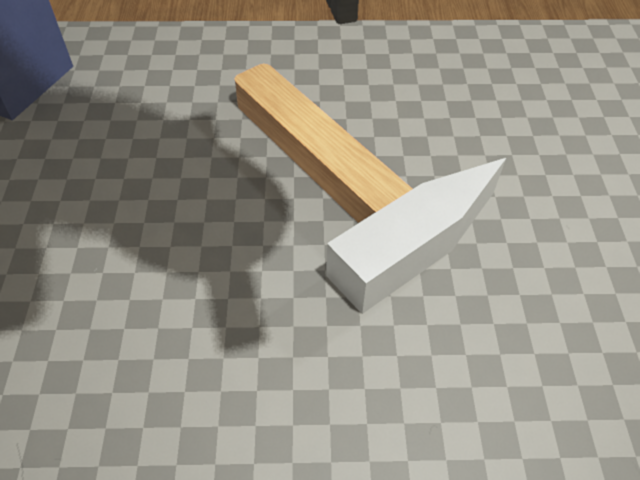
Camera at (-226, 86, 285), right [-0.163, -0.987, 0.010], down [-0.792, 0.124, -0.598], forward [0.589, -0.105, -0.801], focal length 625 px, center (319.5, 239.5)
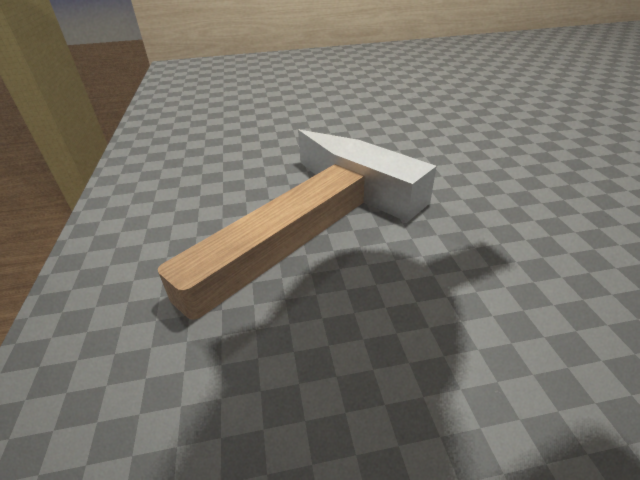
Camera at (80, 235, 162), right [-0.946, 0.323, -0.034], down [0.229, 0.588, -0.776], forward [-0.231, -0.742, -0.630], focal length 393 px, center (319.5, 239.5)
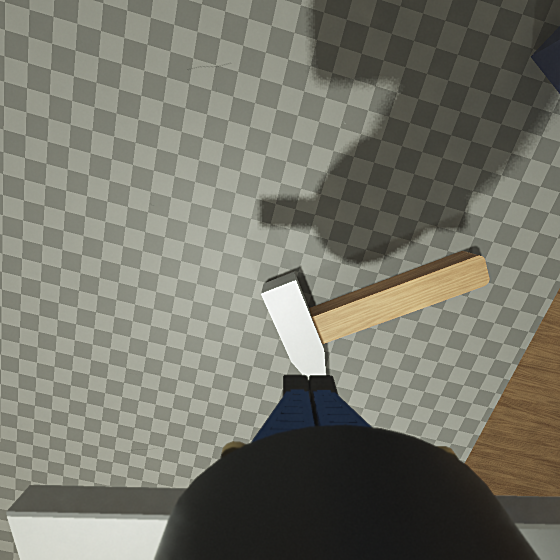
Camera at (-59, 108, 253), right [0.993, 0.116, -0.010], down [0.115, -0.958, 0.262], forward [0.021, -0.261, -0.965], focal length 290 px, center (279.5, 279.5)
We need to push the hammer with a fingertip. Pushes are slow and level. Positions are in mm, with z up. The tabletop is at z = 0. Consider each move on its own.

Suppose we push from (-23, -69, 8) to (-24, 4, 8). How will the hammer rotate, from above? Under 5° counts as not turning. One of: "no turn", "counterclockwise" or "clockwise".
counterclockwise

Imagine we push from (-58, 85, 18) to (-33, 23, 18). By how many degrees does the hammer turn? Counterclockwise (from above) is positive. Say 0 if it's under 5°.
0

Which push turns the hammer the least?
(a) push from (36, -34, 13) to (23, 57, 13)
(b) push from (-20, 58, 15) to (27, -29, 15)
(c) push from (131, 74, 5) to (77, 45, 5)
(c)

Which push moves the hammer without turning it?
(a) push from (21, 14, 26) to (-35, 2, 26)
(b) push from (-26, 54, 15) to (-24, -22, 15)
(a)

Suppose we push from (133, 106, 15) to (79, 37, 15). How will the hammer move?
It slides, and turns clockwise by about 10° (seen from above).

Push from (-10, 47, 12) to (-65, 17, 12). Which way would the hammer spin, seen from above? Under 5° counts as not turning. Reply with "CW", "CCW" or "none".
CCW

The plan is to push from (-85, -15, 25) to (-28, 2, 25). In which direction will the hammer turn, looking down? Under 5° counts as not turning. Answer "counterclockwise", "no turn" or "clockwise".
no turn
